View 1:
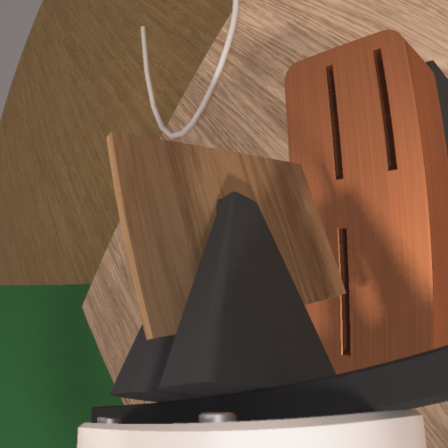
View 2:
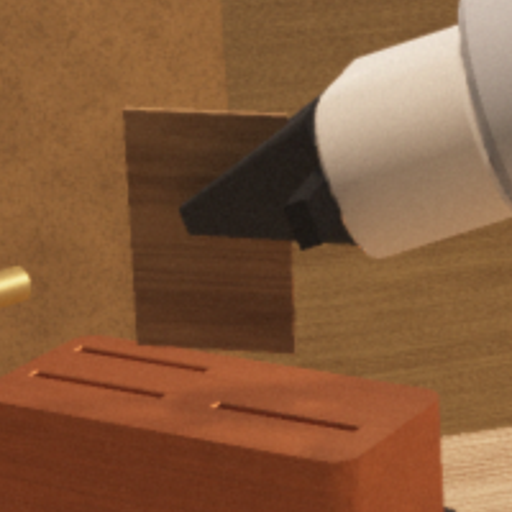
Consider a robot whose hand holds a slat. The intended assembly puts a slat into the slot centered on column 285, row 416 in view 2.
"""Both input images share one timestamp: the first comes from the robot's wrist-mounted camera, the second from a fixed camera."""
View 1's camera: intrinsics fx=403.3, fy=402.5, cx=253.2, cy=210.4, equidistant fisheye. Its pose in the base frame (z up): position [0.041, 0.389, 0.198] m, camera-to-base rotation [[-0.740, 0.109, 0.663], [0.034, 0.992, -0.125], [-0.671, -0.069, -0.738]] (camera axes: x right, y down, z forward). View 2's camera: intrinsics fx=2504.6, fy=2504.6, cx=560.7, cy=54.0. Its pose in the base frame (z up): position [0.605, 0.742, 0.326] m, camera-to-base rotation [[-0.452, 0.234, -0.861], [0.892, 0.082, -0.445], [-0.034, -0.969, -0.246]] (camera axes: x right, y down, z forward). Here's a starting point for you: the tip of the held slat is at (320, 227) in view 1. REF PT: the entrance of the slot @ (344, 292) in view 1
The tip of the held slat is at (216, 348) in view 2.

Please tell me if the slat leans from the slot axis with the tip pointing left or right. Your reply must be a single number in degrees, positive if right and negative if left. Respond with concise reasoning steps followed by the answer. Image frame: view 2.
Tip at (216, 348)
50 mm back along its center line: (207, 165)
If it were straight, that would be at (203, 163)
The difference has a component of 4.1 px right
At about 3.99 px/mm, that's 4.1 / 3.99 = 1.0 mm
Its back end leans asin(1.0 / 50) = 1° that way, so its tip points left
So: -1
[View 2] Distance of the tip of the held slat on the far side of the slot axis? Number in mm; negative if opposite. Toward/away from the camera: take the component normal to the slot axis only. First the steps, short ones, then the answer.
View 2: tip at (216, 348), slot at (285, 416)
View 1: tip at (320, 227), slot at (344, 292)
Let g be the gap along the axis, d the offset away from view 2's camera, and s the offset to the right in view 2
s ≈ -16.3 mm
In view 2 it looks 18.9 mm out along the axis: 0.93 g + 0.38 d + 0.01 s = 18.9
In view 1 it looks 3.3 mm out along the axis: 0.5 g - 0.79 d - 0.37 s = 3.3
Solving: g = 15.2 mm, d = 13.1 mm
So: 13.1
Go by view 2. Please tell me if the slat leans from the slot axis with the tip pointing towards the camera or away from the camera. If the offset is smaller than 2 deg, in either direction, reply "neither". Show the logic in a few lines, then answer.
If it were straight, the slat would be seen about 70° from end-on
It's seen about 67° from end-on
Its back end leans 70 - 67 = 3° towards the camera, so its tip points away from the camera
So: Away
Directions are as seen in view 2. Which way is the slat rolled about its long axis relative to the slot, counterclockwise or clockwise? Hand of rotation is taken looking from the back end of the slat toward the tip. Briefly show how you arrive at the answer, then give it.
Across its tip, its midline runs from (138, 344) to (295, 352)
Matched to the slot, that would run from (149, 334) to (285, 362)
So it's rolled about 18° counterclockwise
So: Counterclockwise
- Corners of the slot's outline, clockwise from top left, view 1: (338, 228), (345, 227), (349, 355), (342, 354)
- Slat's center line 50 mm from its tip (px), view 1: (185, 228)
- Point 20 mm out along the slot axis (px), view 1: (310, 299)
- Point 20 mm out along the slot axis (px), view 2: (280, 343)
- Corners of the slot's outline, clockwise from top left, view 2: (213, 406), (219, 402), (359, 426), (353, 431)
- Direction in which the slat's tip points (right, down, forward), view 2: [0.01, 0.96, 0.28]
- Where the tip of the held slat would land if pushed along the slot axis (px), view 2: (220, 403)
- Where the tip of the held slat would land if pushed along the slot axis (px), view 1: (345, 229)
